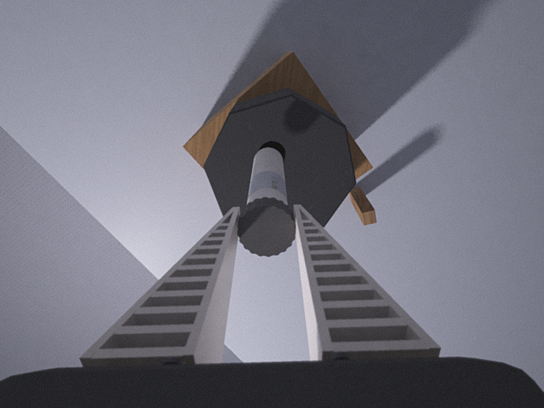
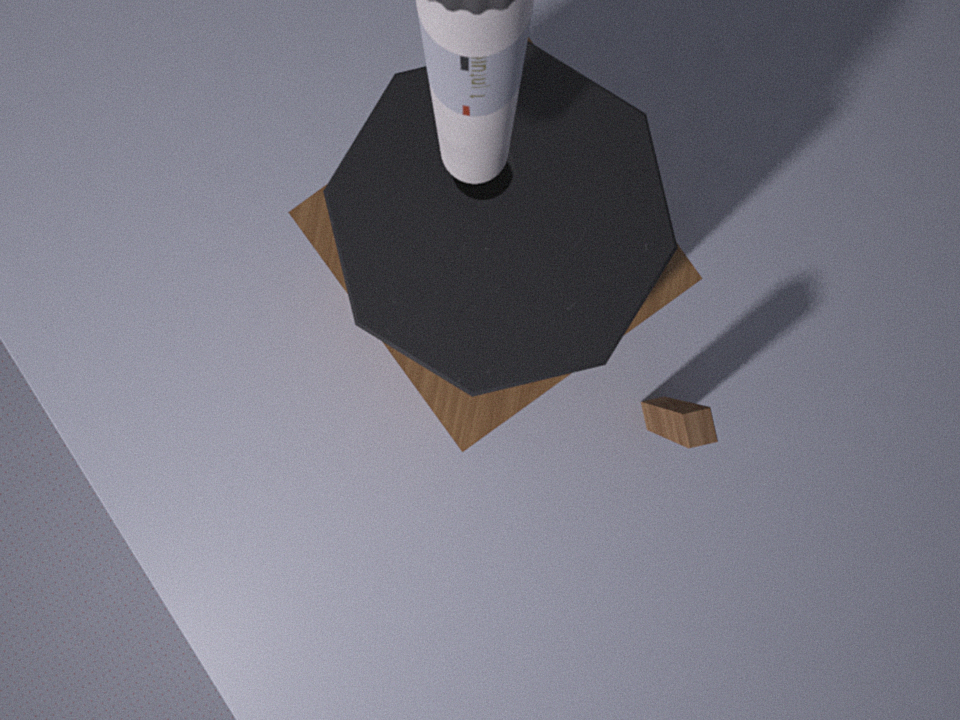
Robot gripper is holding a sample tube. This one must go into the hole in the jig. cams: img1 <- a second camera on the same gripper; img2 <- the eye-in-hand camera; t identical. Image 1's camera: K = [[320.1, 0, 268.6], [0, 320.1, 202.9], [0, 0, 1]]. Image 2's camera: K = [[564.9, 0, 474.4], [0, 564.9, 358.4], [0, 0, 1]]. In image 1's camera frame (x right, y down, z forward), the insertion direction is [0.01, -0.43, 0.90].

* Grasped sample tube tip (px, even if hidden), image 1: (268, 161)
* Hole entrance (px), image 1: (272, 154)
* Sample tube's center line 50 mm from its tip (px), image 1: (267, 184)
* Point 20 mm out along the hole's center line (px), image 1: (272, 162)
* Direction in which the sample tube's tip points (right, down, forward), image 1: [0.00, -0.43, 0.90]
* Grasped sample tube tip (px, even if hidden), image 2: (474, 150)
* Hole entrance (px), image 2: (482, 168)
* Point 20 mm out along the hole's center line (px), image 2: (483, 149)
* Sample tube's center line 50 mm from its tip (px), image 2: (474, 79)
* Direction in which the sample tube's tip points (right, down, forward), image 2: [0.00, -0.01, 1.00]
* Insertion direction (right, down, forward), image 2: [0.00, -0.01, 1.00]
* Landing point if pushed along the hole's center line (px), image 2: (474, 167)
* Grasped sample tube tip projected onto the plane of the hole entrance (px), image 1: (268, 154)
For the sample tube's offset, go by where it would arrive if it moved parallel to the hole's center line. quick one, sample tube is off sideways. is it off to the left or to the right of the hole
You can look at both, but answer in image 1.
to the left
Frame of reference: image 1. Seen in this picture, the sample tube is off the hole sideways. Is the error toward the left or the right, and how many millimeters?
Toward the left, 3 mm
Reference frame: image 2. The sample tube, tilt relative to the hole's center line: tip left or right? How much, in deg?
0°
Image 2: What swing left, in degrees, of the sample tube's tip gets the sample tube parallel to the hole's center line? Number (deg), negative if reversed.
0
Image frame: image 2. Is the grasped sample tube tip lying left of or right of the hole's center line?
Left
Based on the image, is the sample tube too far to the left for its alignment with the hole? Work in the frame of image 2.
Yes
